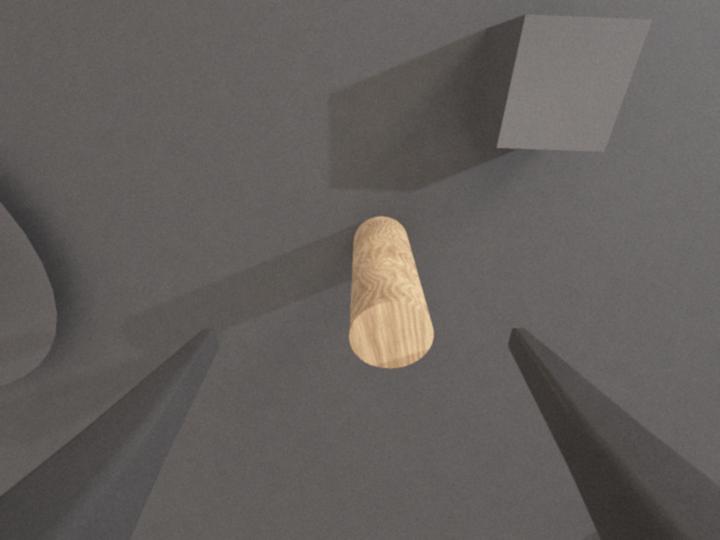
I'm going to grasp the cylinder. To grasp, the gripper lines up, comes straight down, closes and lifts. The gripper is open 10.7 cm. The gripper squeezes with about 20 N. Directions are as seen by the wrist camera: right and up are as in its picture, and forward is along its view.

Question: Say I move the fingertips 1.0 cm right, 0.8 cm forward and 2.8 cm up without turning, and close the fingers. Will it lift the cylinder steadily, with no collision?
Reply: No.

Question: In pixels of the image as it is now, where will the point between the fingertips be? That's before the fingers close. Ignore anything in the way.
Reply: [389, 261]

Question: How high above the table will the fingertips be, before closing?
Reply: 6.5 cm
